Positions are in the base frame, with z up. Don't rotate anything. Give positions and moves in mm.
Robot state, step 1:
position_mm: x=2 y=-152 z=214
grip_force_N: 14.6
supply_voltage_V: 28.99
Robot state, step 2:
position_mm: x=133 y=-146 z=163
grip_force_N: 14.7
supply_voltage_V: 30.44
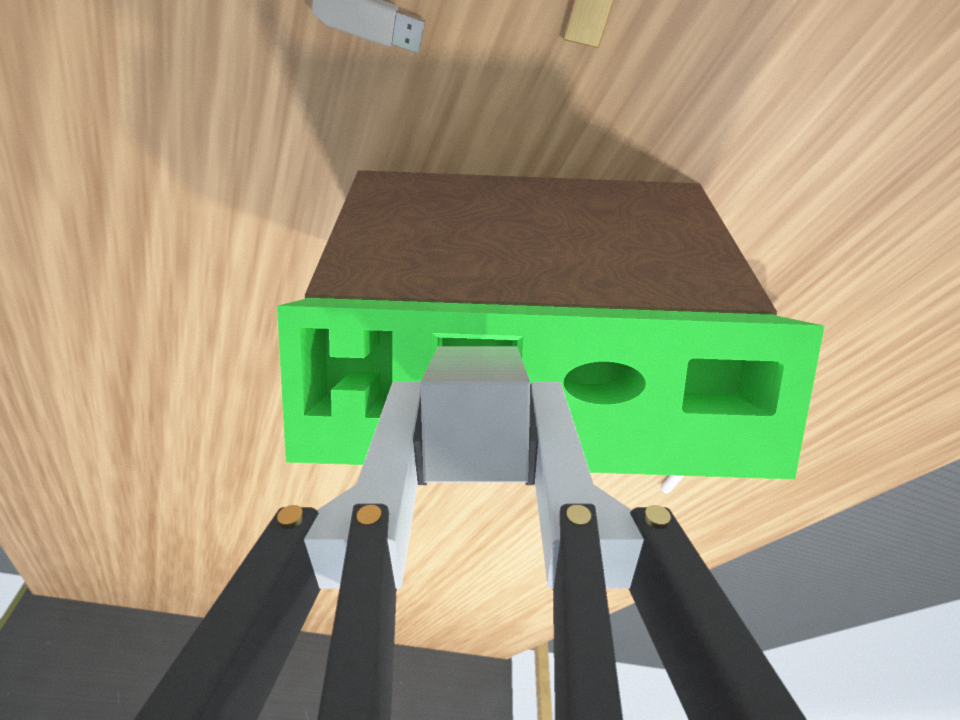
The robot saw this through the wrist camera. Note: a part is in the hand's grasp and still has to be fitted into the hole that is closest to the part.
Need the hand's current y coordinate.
-146
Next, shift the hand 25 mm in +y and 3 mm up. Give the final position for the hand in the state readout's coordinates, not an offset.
x=133 y=-121 z=166
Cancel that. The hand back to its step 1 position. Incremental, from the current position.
x=-131 y=-6 z=51
